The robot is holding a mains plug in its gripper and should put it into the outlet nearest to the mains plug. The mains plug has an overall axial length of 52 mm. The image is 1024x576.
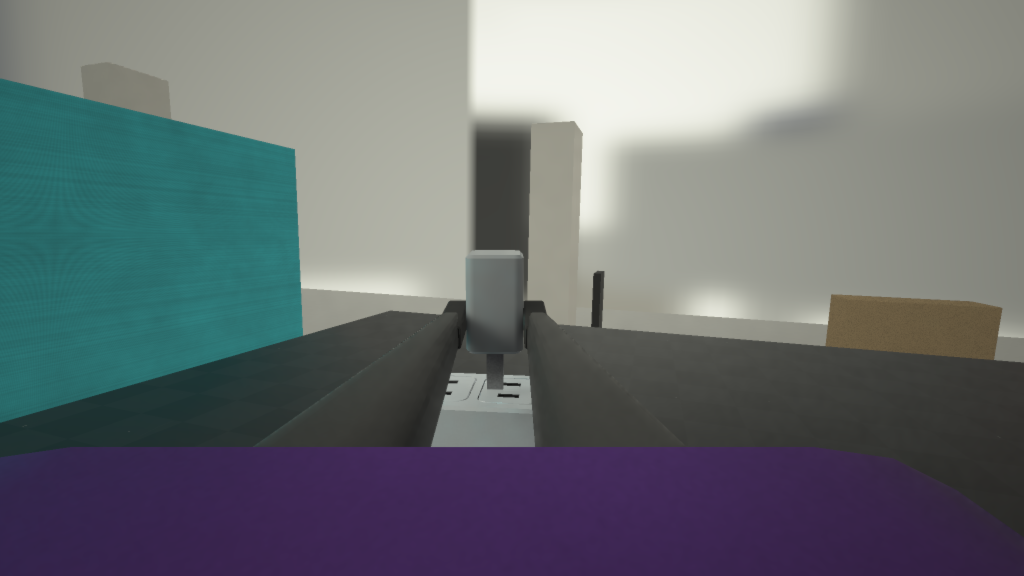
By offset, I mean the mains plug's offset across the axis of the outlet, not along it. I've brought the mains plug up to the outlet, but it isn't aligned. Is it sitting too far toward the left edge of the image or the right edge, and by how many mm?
The left edge, 5.6 mm
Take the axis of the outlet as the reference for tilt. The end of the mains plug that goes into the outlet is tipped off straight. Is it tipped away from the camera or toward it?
away
